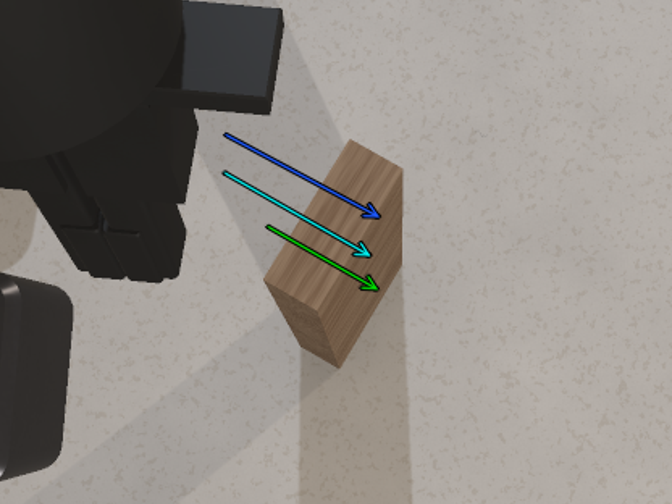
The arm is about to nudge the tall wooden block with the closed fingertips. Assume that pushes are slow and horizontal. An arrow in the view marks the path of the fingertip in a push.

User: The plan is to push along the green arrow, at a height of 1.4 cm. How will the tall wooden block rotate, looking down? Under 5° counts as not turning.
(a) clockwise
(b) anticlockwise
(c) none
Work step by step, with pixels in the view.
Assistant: The push goes from (268, 226) to (376, 288).
In the view, it goes mostly right.
The center of mass is at (343, 271). Projected to the push's height, it's at (349, 297).
The push's line passes above the center of mass.
Pushing right, above the center of mass, turns it clockwise.
Answer: a
